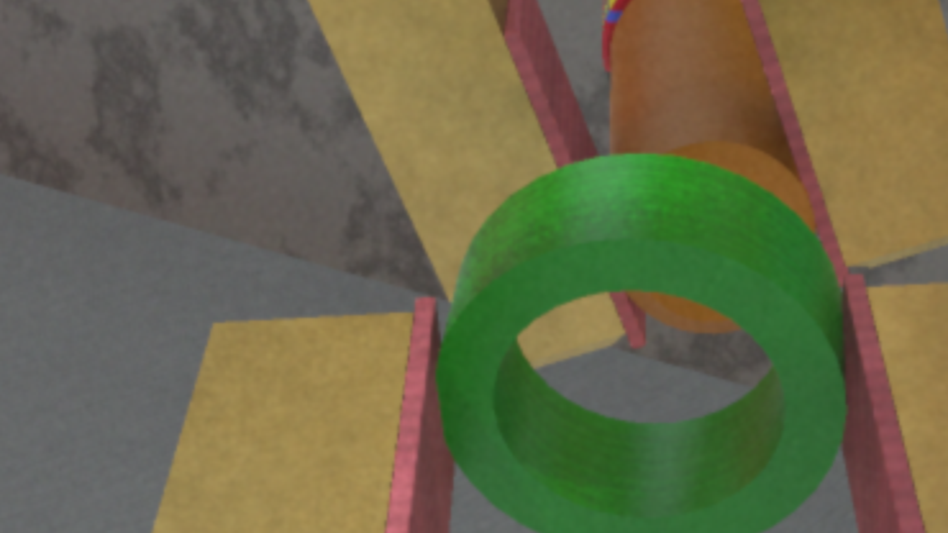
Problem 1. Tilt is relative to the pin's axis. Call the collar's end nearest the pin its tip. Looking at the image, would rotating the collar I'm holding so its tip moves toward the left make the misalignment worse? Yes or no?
No
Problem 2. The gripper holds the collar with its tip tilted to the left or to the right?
The tip is tilted to the right.
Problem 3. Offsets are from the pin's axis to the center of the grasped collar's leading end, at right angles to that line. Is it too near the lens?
Yes
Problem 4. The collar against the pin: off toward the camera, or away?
toward the camera
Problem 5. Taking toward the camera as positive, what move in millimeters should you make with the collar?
-6 mm
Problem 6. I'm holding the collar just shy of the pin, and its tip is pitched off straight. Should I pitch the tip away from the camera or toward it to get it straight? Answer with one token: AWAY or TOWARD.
AWAY
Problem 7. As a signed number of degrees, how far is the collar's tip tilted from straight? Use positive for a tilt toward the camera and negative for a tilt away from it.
+11.7°
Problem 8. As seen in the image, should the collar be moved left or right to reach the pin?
Right
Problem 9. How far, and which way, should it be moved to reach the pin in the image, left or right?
5 mm right
